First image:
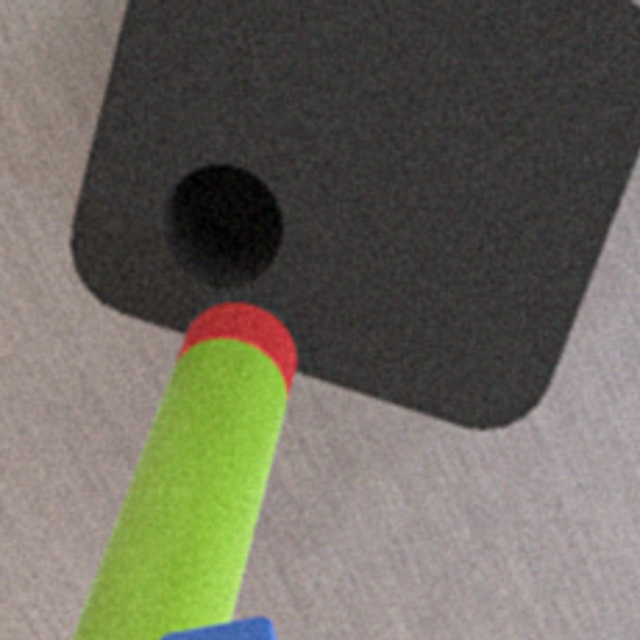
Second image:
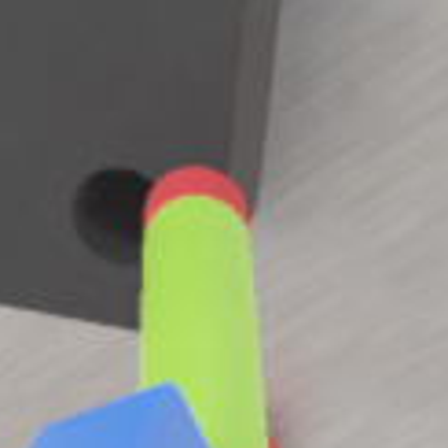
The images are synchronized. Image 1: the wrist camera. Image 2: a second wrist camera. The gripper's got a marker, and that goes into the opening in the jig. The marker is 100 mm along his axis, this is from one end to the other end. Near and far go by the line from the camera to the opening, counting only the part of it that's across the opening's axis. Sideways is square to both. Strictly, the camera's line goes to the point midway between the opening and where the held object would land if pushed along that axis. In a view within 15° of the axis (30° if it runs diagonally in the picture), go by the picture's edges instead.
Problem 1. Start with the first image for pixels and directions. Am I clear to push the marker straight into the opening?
No. Tilt the marker's rear end 4° to the right and 12° toward the top of the picture, pivoting on its leading end. Move the marker 0.23 cm to the left and 1.24 cm toward the top of the picture. Then guide it straight in.
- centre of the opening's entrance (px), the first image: (222, 227)
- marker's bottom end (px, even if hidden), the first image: (240, 352)
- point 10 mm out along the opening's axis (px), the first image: (214, 244)
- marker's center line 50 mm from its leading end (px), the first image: (163, 597)
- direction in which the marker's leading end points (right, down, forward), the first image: [0.09, -0.62, 0.78]
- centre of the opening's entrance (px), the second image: (122, 218)
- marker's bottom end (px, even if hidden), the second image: (196, 212)
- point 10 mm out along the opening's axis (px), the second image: (103, 247)
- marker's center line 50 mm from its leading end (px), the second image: (201, 412)
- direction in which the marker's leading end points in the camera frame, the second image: [-0.11, -0.59, 0.80]
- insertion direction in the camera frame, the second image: [0.10, -0.56, 0.82]
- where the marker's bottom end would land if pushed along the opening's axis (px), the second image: (208, 190)
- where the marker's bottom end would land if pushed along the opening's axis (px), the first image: (246, 336)
